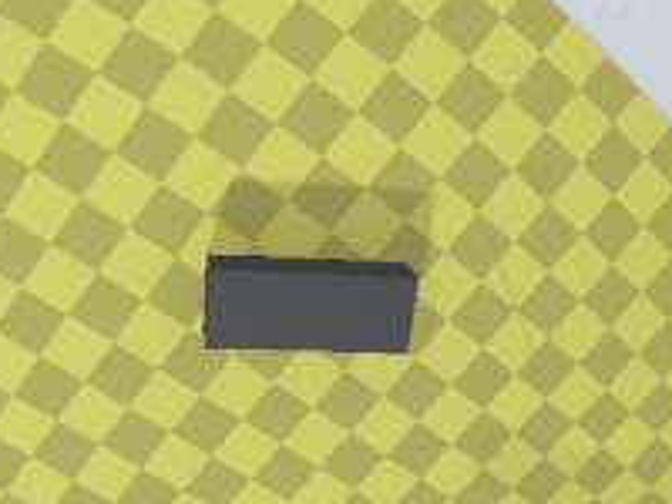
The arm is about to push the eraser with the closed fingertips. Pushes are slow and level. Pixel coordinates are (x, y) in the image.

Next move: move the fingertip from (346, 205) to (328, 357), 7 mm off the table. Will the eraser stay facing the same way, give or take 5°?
No

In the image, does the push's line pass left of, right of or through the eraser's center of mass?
Right of it

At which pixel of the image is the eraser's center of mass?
(309, 304)

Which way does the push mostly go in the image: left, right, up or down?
down
